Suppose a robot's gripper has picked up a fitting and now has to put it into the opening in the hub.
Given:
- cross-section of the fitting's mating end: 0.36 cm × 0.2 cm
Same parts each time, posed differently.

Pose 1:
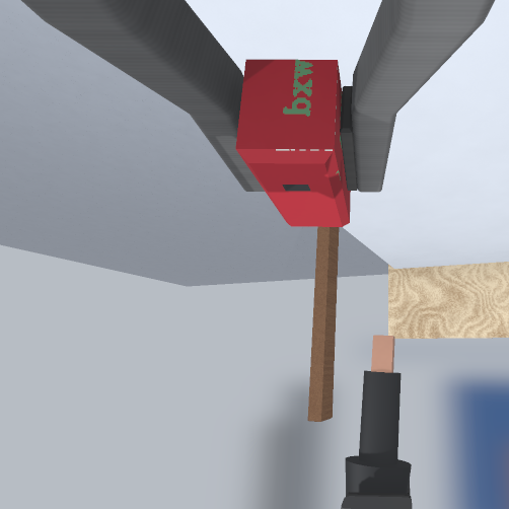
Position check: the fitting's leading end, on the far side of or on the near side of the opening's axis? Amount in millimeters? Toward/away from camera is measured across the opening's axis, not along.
12.0 mm to the far side

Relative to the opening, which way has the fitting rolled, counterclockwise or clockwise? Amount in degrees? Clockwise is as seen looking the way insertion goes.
12 degrees counterclockwise

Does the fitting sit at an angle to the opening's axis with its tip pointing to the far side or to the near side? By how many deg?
0 degrees

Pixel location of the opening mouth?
(296, 187)

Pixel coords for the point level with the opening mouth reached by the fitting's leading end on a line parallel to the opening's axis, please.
(384, 217)

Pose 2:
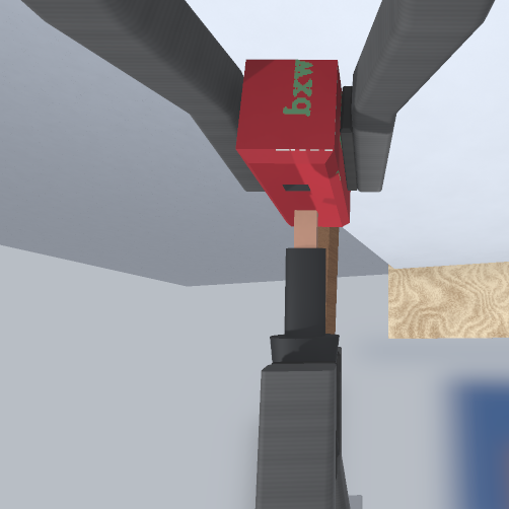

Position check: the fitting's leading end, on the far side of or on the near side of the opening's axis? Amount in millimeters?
2.6 mm to the far side

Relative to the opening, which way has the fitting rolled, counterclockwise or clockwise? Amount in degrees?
2 degrees clockwise

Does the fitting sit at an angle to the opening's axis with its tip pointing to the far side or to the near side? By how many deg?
10 degrees to the near side

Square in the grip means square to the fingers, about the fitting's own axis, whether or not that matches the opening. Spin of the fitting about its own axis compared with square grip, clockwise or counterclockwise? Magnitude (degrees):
0 degrees

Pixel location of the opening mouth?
(296, 187)

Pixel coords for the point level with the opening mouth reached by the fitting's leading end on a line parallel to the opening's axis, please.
(307, 195)

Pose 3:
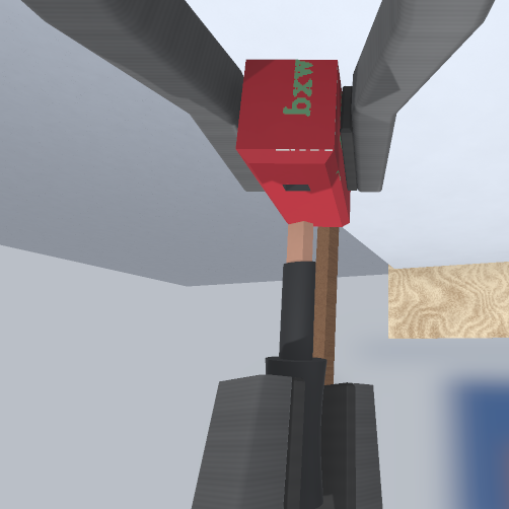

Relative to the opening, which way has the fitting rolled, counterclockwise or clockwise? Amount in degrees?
37 degrees counterclockwise

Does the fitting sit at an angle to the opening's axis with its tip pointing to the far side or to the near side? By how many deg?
5 degrees to the near side

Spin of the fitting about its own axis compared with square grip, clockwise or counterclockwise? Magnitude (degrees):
1 degree clockwise

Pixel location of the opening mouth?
(296, 187)

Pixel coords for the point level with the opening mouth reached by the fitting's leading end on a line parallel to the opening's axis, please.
(303, 188)

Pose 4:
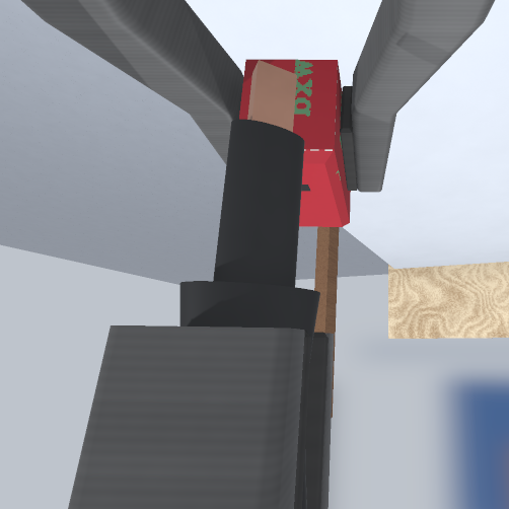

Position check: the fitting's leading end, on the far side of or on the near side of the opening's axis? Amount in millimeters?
25.8 mm to the near side

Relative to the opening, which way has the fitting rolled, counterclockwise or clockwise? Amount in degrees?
32 degrees clockwise

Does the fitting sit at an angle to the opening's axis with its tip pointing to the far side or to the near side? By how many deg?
2 degrees to the near side

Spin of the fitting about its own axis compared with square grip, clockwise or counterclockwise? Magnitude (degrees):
32 degrees clockwise

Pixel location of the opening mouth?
(296, 187)

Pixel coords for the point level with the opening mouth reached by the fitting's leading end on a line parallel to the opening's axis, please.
(275, 71)

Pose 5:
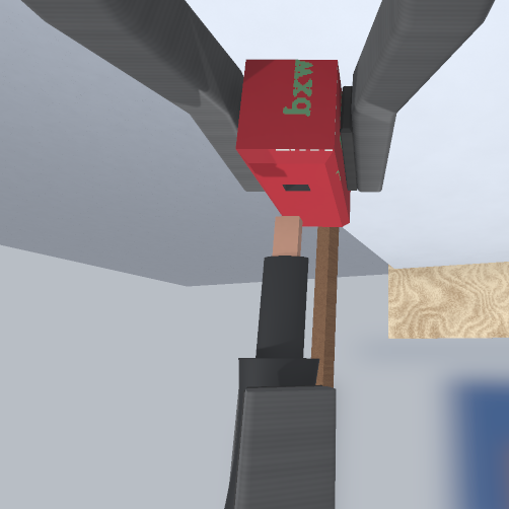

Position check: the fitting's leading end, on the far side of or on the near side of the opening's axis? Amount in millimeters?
1.8 mm to the near side

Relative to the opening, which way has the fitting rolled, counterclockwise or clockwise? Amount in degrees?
2 degrees counterclockwise

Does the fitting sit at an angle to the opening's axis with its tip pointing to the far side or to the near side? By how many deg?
0 degrees

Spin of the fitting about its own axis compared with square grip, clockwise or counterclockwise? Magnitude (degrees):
24 degrees counterclockwise

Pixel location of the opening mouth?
(296, 187)

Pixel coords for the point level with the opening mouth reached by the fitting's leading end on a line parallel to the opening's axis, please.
(291, 182)

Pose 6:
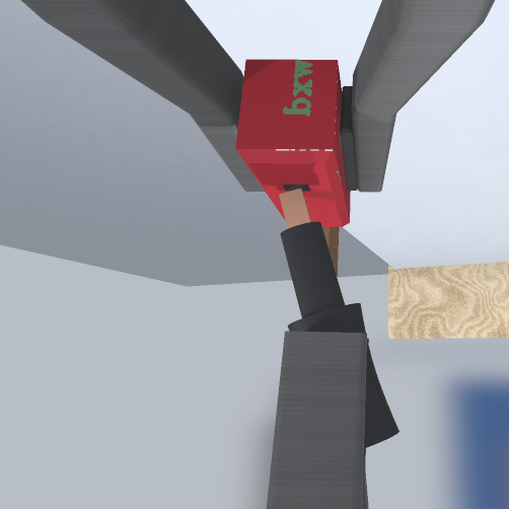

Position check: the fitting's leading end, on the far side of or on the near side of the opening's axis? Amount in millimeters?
0.9 mm to the far side

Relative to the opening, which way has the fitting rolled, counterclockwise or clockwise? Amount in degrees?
0 degrees

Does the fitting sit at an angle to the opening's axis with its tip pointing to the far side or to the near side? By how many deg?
5 degrees to the far side

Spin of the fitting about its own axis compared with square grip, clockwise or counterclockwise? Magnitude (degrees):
0 degrees

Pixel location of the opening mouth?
(296, 187)

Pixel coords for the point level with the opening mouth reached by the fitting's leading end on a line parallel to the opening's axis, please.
(291, 189)

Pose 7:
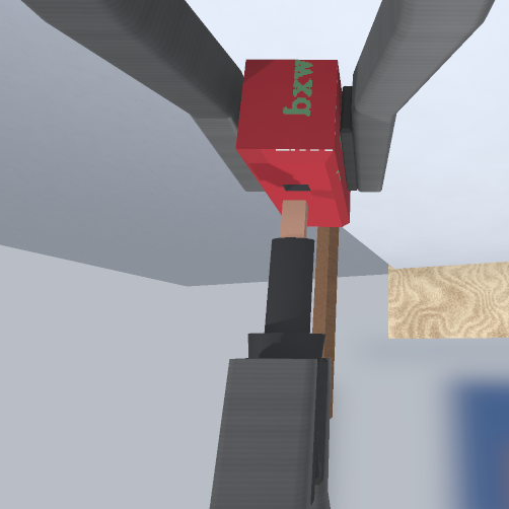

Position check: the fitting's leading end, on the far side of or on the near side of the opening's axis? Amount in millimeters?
0.0 mm

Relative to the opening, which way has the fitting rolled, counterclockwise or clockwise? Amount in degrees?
0 degrees

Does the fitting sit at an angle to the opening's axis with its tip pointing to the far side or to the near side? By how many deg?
0 degrees

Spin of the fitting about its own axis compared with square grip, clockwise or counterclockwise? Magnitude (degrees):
0 degrees

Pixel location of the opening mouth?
(296, 187)

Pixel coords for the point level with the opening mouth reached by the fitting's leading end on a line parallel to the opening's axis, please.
(296, 187)

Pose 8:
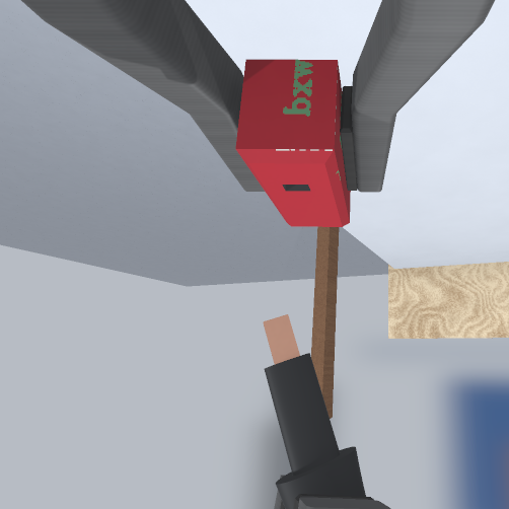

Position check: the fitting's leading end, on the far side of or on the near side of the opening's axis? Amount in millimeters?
0.5 mm to the far side

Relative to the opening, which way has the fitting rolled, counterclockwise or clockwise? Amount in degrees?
15 degrees clockwise

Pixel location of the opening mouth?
(296, 187)

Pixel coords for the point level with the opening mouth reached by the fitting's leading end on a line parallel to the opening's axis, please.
(285, 187)
